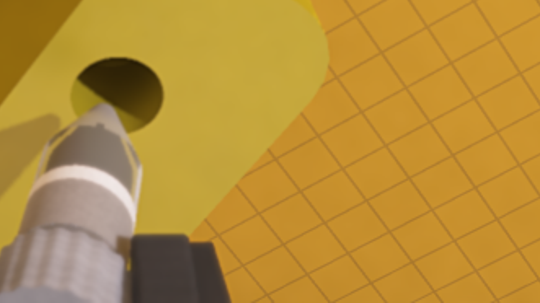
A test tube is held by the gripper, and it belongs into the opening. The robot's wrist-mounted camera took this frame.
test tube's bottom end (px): (103, 113)
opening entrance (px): (117, 96)
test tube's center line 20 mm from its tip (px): (80, 215)
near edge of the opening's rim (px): (114, 56)
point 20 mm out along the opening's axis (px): (125, 192)
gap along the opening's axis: 7 mm
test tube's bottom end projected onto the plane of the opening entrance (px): (101, 83)
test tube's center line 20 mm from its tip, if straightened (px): (110, 217)
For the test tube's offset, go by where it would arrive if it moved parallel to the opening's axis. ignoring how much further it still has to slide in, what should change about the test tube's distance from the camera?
make it farther
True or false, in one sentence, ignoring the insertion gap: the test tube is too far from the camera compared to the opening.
False, it is not too far from the camera.
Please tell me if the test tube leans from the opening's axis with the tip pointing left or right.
right
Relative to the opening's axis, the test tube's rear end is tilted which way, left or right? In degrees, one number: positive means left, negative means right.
10
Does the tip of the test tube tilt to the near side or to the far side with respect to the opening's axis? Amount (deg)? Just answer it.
far side, 1 deg
